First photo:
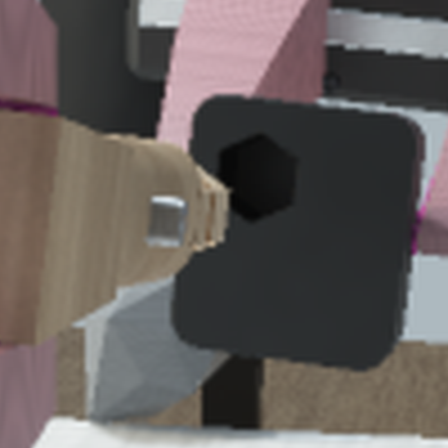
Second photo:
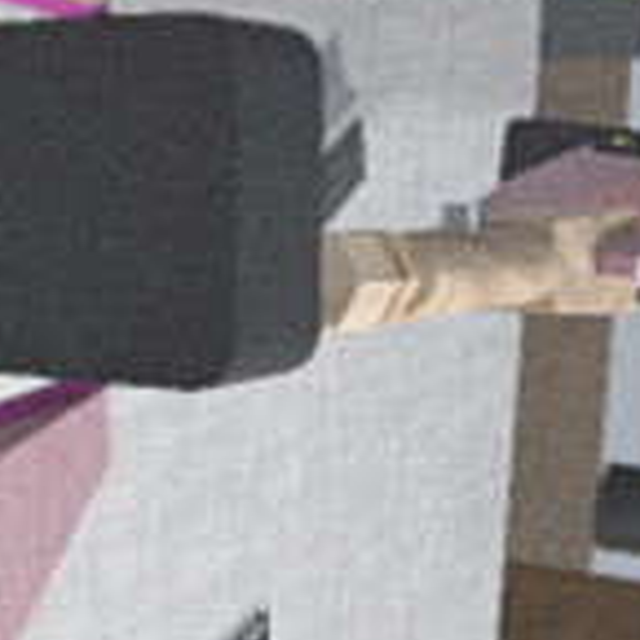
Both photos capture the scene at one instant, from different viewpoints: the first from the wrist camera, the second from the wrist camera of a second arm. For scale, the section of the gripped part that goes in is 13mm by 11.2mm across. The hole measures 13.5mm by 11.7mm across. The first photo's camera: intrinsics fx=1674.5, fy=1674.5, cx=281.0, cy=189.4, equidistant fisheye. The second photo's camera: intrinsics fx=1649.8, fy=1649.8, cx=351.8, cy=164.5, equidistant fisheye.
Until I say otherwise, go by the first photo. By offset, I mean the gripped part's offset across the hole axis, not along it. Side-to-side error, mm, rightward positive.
-4.1 mm
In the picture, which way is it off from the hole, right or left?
left
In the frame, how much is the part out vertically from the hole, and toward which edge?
3.5 mm, toward the bottom edge
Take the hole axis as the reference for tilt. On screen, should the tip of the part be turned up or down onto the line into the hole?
up
